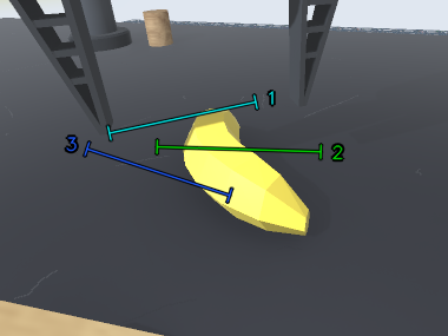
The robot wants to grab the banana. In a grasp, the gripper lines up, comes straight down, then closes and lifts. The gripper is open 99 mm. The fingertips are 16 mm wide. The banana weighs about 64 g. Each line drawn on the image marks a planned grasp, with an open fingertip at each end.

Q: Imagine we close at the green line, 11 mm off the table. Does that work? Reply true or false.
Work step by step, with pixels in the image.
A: Open fingertips: (157, 146) and (320, 151)
Way in: clear.
The fingers overlap it by 18 mm from their tips.
Width at the pads: 34 mm
Once gripped, the pads press on it about 5° from head-on.
Weight: about 64 g
Center of mass: (226, 157), 17 mm horizontally from the middle of where it's gripped
The pads can hold that.
Answer: true
